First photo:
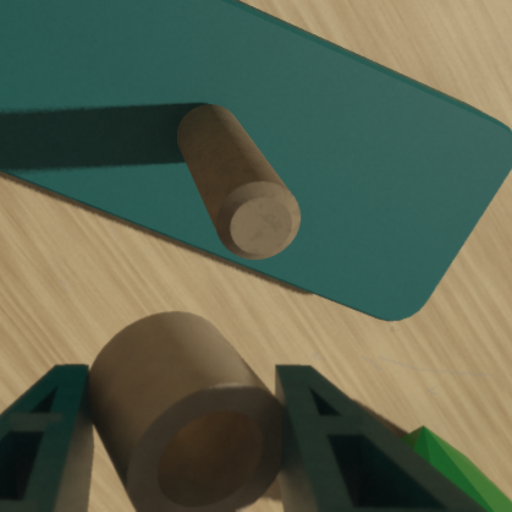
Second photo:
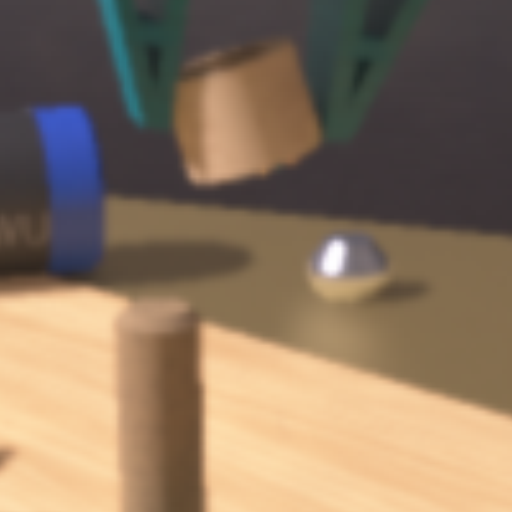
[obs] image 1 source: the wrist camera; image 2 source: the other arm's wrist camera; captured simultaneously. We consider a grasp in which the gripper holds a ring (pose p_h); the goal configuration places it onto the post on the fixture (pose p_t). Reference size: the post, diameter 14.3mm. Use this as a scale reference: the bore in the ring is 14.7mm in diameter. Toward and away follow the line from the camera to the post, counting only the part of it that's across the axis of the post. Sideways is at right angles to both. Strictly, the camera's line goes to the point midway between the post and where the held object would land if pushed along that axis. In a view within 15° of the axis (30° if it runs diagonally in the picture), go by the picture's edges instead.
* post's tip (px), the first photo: (261, 226)
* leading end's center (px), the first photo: (158, 378)
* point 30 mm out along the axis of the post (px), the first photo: (316, 321)
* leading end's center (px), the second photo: (256, 158)
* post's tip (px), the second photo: (157, 307)
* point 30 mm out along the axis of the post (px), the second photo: (151, 124)
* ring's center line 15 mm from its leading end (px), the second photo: (229, 74)
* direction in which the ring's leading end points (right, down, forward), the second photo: [0.32, 0.93, 0.16]
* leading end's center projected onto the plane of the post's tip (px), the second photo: (258, 277)
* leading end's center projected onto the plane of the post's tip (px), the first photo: (144, 307)

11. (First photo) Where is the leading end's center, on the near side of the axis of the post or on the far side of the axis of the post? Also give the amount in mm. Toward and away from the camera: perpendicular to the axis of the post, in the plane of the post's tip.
far side, 7.2 mm

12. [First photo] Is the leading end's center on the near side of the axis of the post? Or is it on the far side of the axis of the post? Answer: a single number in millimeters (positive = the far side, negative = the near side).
7.2

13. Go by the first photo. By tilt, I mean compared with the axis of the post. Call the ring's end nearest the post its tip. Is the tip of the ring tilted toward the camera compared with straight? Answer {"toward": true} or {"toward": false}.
{"toward": true}

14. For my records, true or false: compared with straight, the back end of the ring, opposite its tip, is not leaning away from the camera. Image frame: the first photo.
False

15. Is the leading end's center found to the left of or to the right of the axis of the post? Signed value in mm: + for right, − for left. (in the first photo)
-23.0

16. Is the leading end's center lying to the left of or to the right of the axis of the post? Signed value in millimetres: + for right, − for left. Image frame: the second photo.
16.8

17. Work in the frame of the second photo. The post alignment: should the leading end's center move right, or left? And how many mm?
left, 16.8 mm

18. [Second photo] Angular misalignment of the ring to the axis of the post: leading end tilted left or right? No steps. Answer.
right
